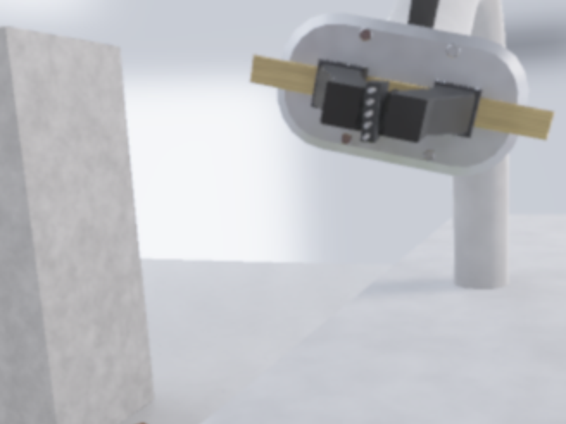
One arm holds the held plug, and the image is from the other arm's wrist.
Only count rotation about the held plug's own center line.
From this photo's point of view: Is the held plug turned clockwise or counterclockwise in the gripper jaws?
counterclockwise
